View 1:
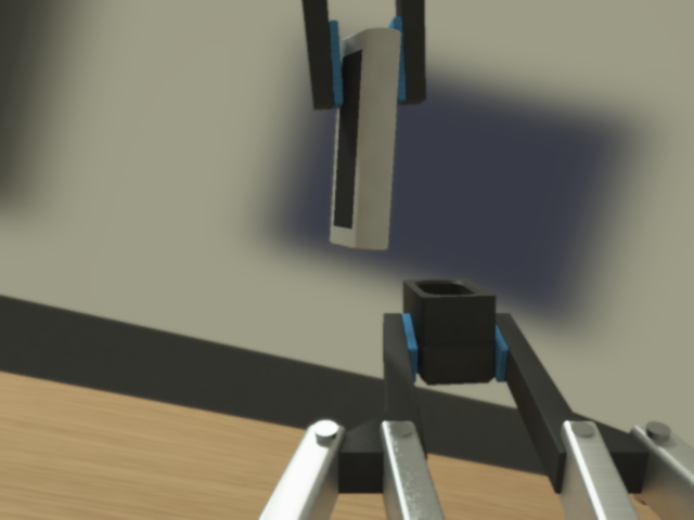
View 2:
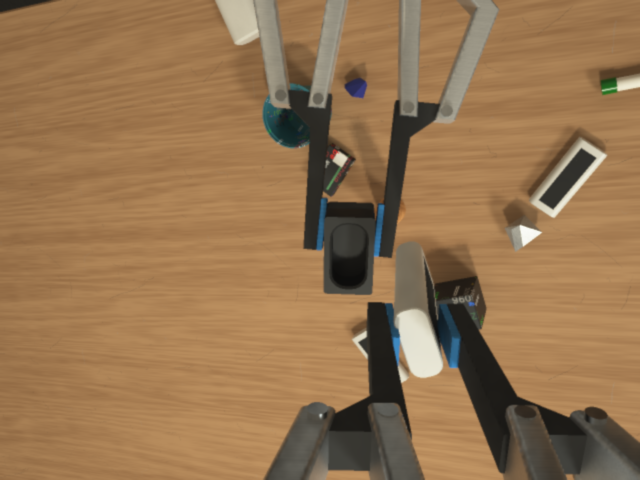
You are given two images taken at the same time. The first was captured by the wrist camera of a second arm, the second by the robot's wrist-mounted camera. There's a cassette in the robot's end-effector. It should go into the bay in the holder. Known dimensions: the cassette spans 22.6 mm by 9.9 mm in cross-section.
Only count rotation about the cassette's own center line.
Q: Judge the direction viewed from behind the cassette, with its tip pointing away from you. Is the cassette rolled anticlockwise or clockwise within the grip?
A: Anticlockwise

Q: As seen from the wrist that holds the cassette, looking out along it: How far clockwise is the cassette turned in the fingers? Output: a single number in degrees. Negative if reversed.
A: -20

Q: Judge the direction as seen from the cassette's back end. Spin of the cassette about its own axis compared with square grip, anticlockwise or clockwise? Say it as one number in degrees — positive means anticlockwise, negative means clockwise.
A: 20

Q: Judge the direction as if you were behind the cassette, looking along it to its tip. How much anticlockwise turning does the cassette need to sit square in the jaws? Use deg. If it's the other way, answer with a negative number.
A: -20
